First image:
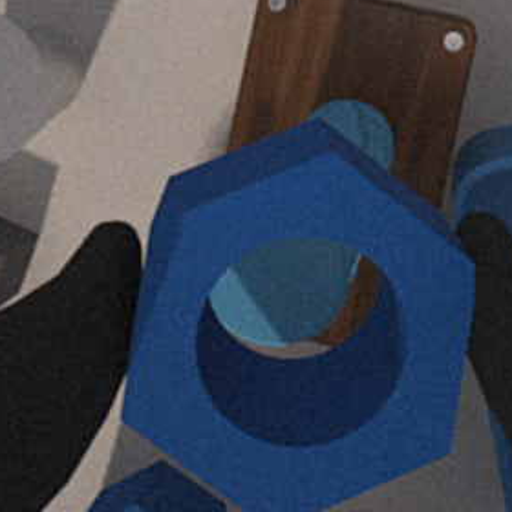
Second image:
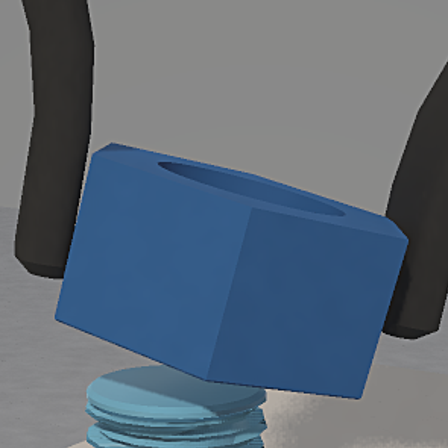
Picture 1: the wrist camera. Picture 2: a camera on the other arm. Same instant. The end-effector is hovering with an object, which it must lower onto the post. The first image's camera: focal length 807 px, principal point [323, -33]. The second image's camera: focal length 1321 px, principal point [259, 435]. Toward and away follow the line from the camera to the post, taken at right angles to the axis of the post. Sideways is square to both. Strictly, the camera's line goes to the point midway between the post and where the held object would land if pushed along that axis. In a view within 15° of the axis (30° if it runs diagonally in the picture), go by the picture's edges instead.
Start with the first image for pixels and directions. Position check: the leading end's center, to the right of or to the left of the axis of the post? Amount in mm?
right, 3.2 mm
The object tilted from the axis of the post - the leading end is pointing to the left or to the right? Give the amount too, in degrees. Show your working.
Leading end at [294, 272]
20 mm back along its center line: [302, 340]
If it were straight, that would be at [259, 335]
The difference has a component of 39.4 px to the right
At about 8.82 px/mm, that's 39.4 / 8.82 = 4.5 mm
Its back end leans asin(4.5 / 20) = 13° that way, so its leading end points to the left
So: left, 13°
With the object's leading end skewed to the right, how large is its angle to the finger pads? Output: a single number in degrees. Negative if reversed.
-3
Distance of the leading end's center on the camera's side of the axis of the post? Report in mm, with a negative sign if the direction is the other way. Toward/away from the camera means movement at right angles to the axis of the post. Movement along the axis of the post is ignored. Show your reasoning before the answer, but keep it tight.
The first image: leading end at [294, 272], post at [269, 269]
The second image: leading end at [211, 342], post at [176, 384]
Let g be the gap along the axis, d the offset away from the first image's camera, and s the offset to the right in the first image
s ≈ 3.2 mm
In the first image it looks -1.6 mm out along the axis: 0.41 g + 0.91 d - 0.03 s = -1.6
In the second image it looks 5.5 mm out along the axis: 0.97 g - 0.23 d - 0.1 s = 5.5
Solving: g = 5.1 mm, d = -3.9 mm
So: 3.9
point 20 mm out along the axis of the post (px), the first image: [232, 329]
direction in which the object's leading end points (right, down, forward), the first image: [-0.08, -0.02, 1.00]
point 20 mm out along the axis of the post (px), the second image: [176, 229]
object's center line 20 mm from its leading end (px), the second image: [251, 191]
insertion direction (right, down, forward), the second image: [-0.02, 0.96, 0.29]
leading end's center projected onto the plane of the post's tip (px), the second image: [211, 380]
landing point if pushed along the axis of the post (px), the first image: [301, 259]
